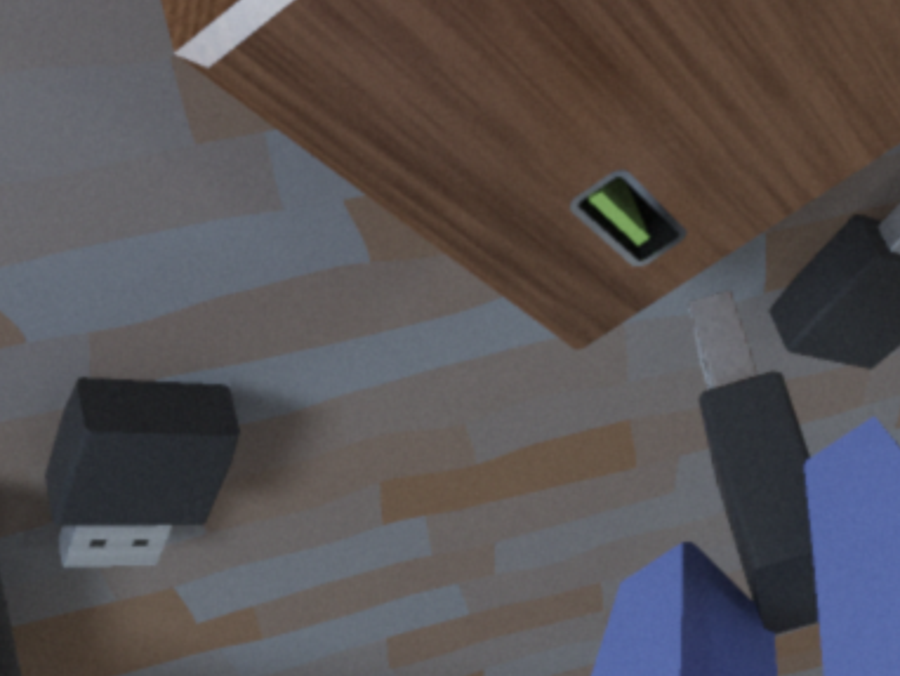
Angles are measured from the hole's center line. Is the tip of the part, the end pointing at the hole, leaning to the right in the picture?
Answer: Yes
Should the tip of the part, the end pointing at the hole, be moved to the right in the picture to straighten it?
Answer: No
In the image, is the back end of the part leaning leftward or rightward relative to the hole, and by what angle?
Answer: Leftward, 5°
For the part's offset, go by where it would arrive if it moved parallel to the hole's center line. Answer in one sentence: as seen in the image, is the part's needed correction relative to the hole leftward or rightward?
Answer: Its needed correction is leftward.
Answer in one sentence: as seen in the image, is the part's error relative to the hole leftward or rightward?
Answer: Its error is rightward.
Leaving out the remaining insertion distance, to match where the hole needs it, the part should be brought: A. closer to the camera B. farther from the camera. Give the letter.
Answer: A
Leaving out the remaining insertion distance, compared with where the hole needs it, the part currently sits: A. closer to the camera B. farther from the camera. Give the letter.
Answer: B
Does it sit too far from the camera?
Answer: Yes.
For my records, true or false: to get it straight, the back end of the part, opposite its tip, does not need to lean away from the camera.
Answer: True
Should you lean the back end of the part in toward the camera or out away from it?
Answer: toward
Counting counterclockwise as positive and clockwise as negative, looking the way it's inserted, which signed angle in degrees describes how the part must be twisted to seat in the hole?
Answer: 22°
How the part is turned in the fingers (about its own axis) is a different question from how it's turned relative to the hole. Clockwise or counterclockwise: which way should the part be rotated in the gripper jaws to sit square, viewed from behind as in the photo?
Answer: Counterclockwise
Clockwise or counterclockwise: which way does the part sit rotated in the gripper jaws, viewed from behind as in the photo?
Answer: Clockwise
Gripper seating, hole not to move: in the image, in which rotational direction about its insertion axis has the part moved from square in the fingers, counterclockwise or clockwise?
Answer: Clockwise
